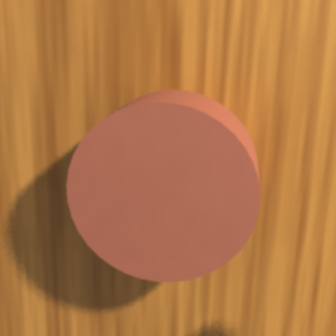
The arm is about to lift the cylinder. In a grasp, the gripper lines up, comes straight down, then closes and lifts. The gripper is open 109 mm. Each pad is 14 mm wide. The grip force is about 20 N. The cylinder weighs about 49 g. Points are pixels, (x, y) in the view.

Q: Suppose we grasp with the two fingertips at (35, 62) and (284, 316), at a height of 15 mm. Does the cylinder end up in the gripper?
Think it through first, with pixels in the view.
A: Way in: clear.
The fingers overlap it by 9 mm from their tips.
Width at the pads: 53 mm
Once gripped, the pads press on it head-on.
Weight: about 49 g
Center of mass: (171, 182), 3 mm horizontally from the middle of where it's gripped
The pads can hold that.
Answer: Yes
